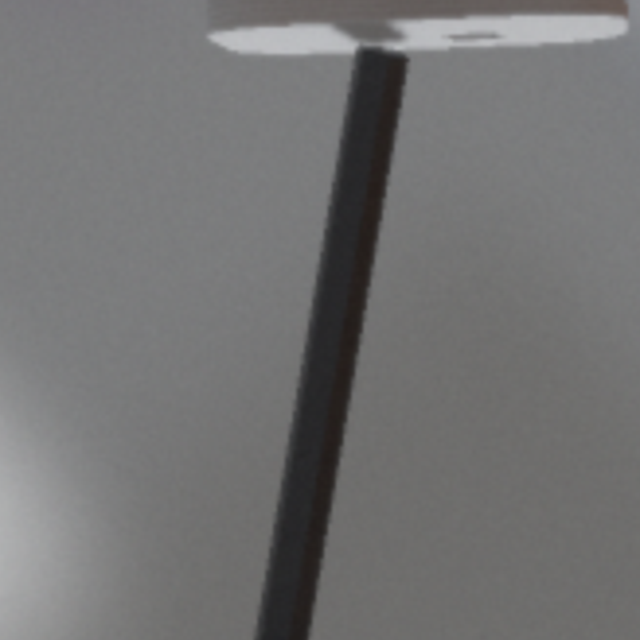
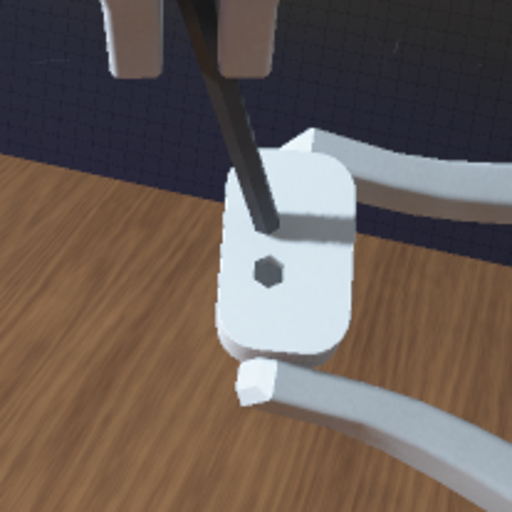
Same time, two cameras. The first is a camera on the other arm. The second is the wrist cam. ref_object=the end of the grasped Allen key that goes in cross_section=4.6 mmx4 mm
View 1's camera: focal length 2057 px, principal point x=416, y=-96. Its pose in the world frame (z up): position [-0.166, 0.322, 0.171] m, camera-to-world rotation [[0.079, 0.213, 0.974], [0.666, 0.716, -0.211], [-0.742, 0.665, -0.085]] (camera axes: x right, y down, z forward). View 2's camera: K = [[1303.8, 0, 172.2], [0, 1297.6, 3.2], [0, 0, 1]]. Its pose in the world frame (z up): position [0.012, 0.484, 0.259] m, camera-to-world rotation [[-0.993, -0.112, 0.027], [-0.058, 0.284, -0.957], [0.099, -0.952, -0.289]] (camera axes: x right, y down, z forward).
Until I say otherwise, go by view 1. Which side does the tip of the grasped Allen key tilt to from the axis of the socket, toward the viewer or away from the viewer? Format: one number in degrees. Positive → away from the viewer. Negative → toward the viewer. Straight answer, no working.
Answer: -13
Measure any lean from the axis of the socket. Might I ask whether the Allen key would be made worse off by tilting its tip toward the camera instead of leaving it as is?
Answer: Yes
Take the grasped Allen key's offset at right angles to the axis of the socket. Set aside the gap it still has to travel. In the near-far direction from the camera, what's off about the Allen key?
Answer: It's too far from the camera.
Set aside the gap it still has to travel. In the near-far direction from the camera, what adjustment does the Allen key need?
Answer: Move it nearer the camera.
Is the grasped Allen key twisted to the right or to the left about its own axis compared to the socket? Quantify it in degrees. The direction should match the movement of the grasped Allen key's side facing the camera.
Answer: 9° left
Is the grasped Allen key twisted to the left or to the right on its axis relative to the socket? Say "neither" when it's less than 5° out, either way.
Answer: Left
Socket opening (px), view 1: x=474, y=36
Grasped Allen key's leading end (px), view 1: x=383, y=50
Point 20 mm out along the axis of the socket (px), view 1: x=483, y=288
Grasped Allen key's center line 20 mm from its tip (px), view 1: x=341, y=288
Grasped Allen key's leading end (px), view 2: x=267, y=223
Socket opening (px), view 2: x=269, y=271
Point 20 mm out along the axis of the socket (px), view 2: x=274, y=242
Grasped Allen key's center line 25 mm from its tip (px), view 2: x=241, y=143
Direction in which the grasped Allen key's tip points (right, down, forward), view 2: [0.21, 0.60, 0.77]
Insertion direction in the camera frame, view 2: [0.03, 0.40, 0.92]
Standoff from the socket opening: 0.7 mm
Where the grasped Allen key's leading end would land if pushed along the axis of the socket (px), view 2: x=267, y=224
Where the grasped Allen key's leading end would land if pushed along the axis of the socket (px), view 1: x=382, y=41
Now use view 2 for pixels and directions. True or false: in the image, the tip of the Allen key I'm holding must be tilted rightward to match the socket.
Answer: False
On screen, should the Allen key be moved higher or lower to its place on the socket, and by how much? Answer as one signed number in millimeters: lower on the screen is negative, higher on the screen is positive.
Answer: -7.5 mm
